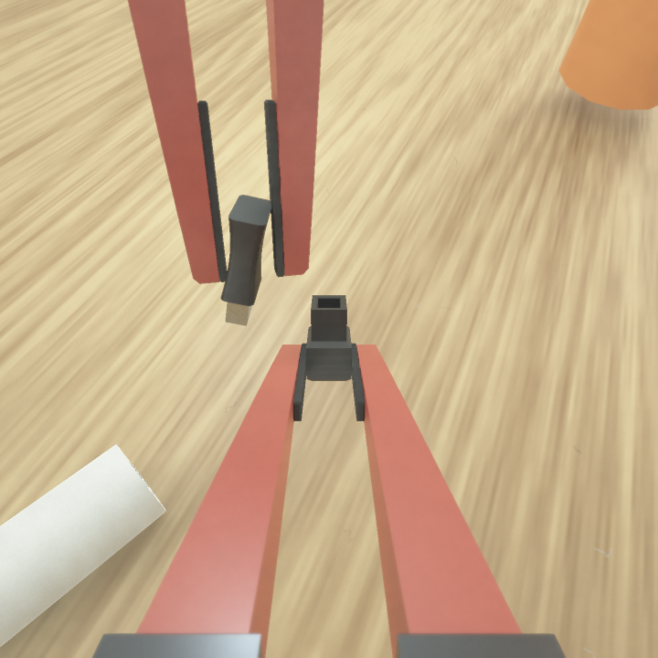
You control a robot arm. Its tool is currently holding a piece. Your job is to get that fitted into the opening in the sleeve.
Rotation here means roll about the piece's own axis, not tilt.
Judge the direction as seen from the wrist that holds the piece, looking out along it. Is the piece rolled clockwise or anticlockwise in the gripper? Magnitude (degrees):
Clockwise, 15°
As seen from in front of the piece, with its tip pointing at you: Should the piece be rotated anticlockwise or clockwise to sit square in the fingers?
Clockwise
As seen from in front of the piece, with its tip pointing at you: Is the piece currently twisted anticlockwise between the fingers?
Yes
